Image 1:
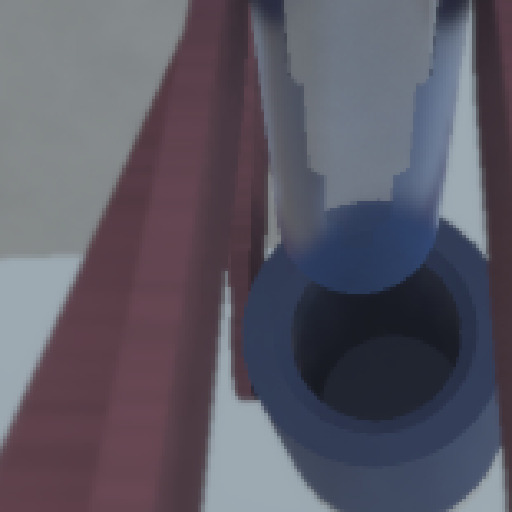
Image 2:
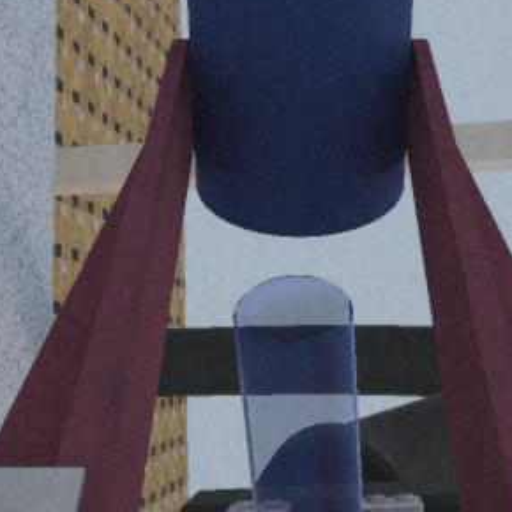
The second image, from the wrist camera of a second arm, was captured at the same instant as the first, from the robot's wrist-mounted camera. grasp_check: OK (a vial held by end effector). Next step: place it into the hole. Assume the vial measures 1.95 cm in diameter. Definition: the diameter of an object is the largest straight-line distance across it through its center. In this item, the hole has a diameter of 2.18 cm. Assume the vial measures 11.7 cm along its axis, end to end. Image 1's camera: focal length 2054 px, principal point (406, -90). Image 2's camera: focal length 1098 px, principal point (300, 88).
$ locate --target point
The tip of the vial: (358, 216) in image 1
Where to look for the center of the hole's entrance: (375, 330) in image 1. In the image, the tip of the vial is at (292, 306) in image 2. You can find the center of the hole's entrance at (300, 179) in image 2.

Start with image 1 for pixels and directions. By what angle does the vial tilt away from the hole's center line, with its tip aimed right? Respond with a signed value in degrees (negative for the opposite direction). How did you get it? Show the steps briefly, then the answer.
Tip at (358, 216)
50 mm back along its center line: (359, 79)
If it were straight, that would be at (328, 78)
The difference has a component of 31.2 px right
At about 10.17 px/mm, that's 31.2 / 10.17 = 3.1 mm
Its tail end leans asin(3.1 / 50) = 4° that way, so its tip points left
So: -4

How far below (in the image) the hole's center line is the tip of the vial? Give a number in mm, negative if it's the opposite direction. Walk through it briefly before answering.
Tip at (358, 216), hole at (375, 330)
Gap along the axis ≈ 18.0 mm
Pushed straight in, it lands at (366, 253)
Its miss has a component of 76.5 px up in the image
Scale that way ≈ 7.77 px/mm
Offset = 76.5 / 7.77 = 9.8 mm
So: -9.8
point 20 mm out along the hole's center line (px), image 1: (366, 292)
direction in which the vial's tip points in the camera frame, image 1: [-0.02, 0.40, 0.91]
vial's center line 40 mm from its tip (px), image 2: (307, 489)
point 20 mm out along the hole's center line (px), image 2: (300, 281)
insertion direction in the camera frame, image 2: [0.00, -0.90, -0.43]
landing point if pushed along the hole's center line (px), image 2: (292, 212)

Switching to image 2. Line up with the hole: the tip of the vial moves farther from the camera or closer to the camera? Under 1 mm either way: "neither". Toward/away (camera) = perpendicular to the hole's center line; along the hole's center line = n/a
farther

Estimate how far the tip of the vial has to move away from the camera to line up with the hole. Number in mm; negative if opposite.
9.8
